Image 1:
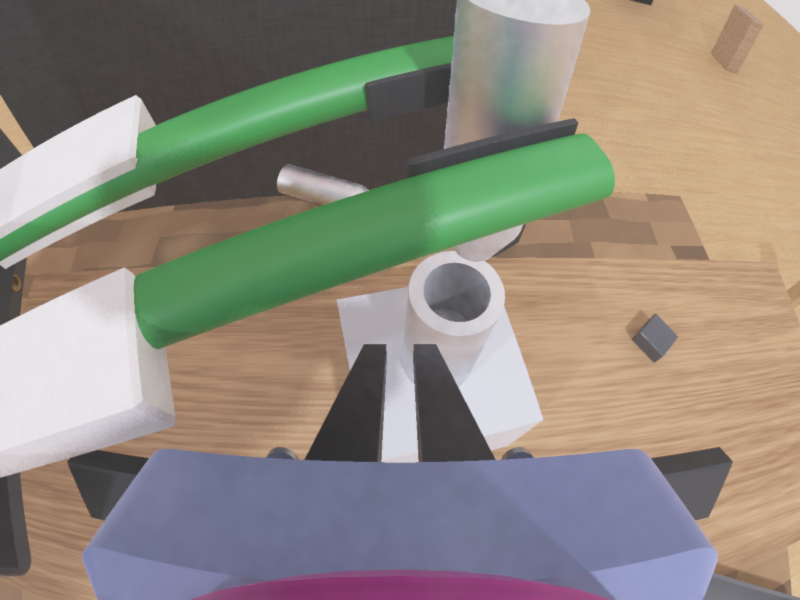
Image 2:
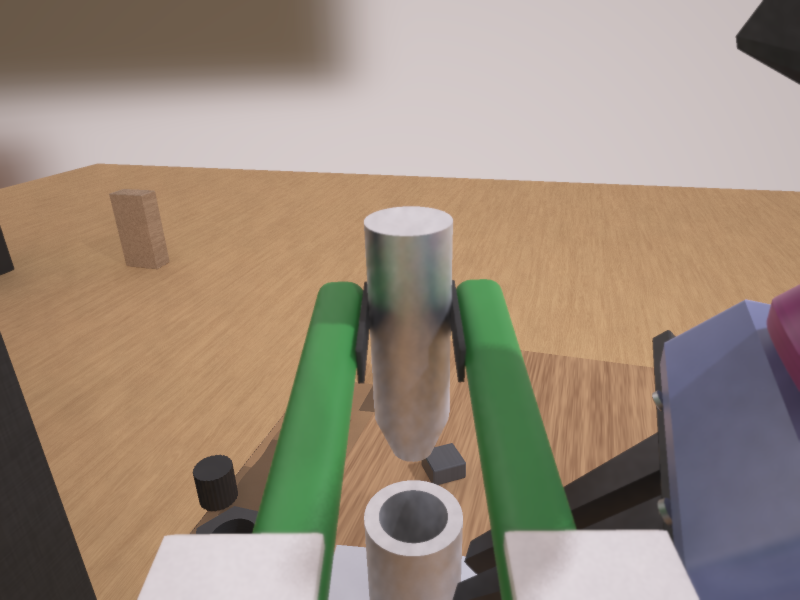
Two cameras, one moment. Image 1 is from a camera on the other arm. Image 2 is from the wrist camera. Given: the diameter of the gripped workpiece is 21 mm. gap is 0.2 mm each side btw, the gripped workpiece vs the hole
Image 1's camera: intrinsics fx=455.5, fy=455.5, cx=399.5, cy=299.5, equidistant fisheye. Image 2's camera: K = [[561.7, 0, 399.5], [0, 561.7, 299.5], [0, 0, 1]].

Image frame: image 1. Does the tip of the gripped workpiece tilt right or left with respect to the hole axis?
right
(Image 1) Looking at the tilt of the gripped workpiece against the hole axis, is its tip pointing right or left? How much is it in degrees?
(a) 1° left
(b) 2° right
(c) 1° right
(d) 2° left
b
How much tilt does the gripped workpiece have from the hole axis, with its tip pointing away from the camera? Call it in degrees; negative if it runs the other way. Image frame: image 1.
1
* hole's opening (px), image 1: (457, 291)
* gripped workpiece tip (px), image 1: (474, 243)
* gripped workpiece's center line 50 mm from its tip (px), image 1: (507, 88)
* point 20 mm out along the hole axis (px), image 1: (467, 255)
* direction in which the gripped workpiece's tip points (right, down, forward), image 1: [0.01, 0.47, 0.88]
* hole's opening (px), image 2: (413, 515)
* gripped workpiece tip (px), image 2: (412, 447)
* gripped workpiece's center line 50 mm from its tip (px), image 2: (409, 294)
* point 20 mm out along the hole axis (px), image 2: (412, 464)
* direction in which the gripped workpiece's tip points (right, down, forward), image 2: [0.02, 0.89, 0.46]
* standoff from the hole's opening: 25.6 mm
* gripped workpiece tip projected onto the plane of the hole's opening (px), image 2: (413, 513)
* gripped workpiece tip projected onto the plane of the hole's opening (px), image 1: (460, 290)
